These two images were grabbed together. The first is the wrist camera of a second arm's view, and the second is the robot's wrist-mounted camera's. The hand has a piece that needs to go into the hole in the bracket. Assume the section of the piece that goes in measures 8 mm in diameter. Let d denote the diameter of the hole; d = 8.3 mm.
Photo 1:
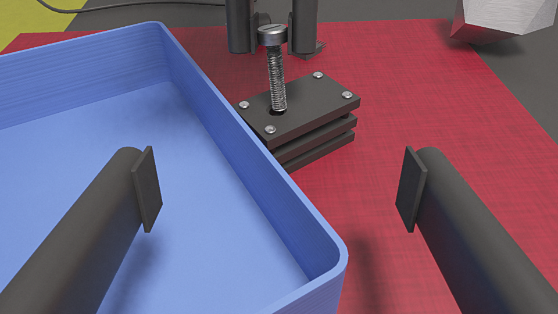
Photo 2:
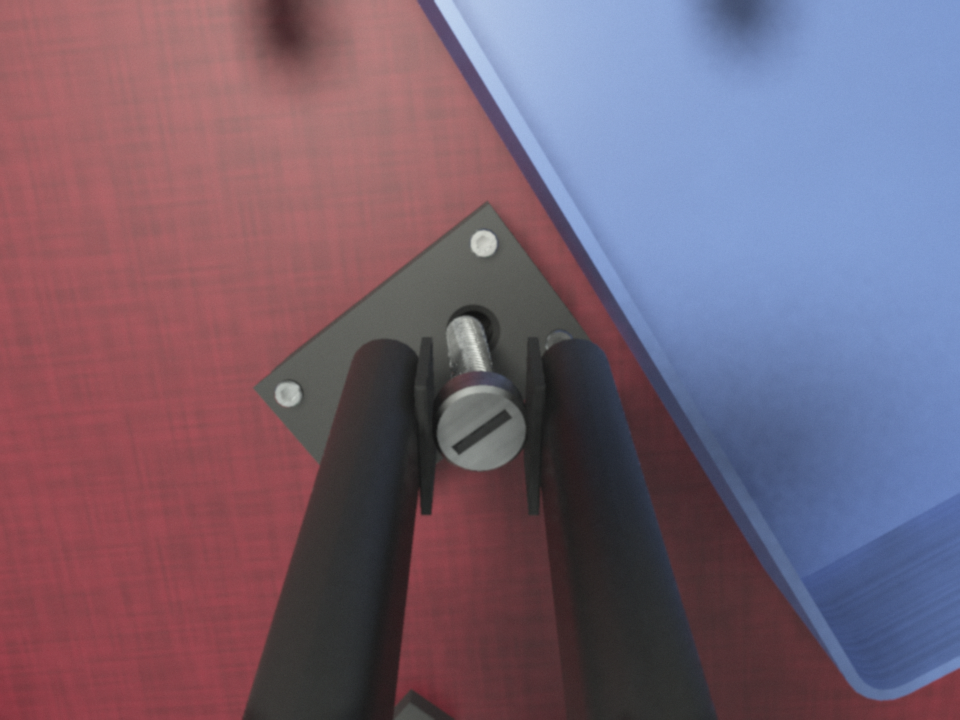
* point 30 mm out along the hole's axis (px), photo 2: [471, 365]
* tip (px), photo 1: [279, 108]
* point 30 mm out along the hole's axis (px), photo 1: [275, 59]
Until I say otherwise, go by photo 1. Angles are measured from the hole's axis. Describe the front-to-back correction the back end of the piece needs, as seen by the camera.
Leaning toward the camera
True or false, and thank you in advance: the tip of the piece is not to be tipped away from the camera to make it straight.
False
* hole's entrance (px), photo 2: [473, 331]
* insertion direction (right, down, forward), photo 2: [0.00, -0.23, 0.97]
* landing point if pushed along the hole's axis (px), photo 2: [465, 332]
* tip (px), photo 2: [465, 333]
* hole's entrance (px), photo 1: [276, 109]
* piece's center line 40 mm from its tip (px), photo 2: [480, 425]
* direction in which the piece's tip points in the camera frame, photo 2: [-0.08, -0.39, 0.92]
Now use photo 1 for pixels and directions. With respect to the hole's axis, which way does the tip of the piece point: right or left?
right
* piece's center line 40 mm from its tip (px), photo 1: [272, 32]
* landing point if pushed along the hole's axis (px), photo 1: [279, 109]
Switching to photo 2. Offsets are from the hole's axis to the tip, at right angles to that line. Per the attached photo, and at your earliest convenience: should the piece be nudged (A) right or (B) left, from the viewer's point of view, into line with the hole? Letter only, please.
A
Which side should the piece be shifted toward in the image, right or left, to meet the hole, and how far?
Right, 2 mm
